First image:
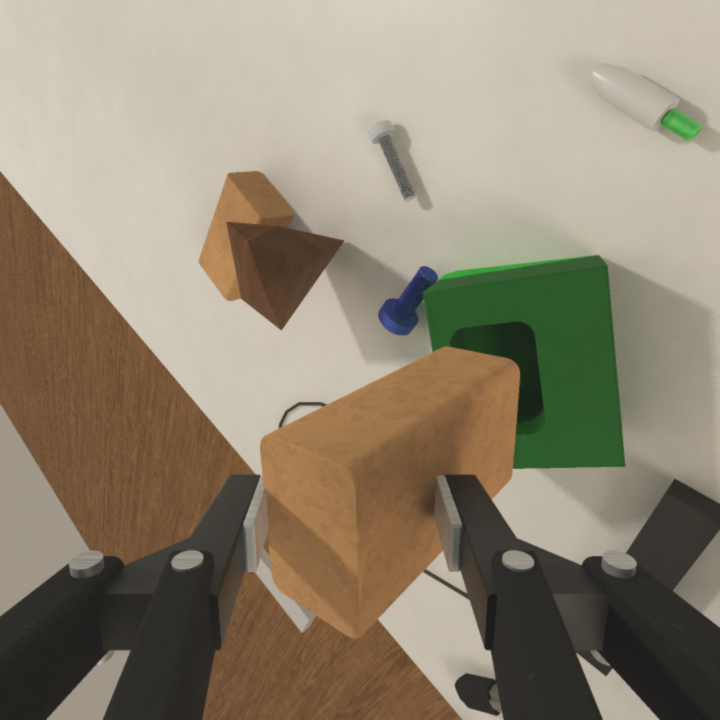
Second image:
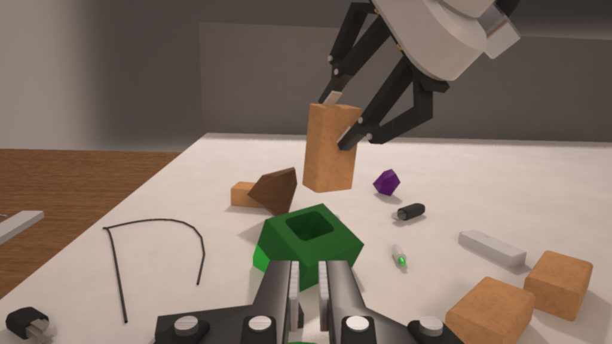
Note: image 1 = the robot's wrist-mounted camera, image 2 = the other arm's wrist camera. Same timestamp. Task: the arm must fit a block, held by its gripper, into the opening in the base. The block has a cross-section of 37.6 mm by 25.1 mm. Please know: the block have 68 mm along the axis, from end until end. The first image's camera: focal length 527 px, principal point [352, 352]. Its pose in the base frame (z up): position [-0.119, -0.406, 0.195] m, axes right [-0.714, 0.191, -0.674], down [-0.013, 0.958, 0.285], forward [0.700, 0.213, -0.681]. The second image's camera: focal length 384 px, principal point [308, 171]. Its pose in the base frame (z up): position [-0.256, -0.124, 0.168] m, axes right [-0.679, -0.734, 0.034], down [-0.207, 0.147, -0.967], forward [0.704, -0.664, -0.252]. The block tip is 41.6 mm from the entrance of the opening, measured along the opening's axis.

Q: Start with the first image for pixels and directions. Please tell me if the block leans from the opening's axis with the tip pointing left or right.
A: right
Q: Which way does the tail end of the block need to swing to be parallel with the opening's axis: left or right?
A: right
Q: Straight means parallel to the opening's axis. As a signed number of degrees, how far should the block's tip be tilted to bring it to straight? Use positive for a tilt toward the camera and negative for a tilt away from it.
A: -7°
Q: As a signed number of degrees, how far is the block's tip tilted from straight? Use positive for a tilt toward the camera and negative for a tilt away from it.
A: +7°
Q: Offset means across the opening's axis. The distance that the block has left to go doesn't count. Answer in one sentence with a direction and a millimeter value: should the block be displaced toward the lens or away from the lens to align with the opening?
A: It should be displaced 3.0 mm away from the lens.
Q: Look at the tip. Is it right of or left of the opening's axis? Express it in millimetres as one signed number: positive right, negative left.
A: -3.7
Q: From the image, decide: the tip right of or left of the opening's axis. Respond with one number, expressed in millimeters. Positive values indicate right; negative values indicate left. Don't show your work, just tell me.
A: -3.7
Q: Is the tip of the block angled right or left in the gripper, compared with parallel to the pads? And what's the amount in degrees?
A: right, 39°
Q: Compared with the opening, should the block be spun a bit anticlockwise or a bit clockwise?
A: anticlockwise
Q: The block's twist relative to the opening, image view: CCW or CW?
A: CW
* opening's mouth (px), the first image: [496, 381]
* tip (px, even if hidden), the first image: [474, 414]
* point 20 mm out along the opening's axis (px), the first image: [491, 401]
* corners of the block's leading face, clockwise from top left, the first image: [439, 345], [520, 361], [510, 484], [436, 458]
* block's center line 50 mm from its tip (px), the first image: [366, 494]
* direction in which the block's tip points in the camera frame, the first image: [0.63, -0.26, 0.73]
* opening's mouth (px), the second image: [310, 225]
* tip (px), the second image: [326, 186]
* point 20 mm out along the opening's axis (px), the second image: [317, 208]
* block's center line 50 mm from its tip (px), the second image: [333, 128]
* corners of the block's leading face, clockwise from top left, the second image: [301, 183], [336, 180], [352, 189], [316, 193]
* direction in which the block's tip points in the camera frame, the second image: [-0.10, 0.96, 0.28]
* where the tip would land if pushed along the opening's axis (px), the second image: [311, 222]
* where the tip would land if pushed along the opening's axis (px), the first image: [488, 370]
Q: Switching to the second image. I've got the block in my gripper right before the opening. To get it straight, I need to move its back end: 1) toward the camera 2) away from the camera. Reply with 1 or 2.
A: 1
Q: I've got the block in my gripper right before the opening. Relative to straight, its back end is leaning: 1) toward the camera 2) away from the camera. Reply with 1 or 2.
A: 2
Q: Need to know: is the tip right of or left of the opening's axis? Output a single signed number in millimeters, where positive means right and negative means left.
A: 0.6
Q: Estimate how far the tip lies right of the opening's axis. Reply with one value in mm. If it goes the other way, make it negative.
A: 0.6
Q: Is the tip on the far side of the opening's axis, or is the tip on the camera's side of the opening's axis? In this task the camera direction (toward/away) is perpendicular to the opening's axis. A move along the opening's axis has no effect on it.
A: far side
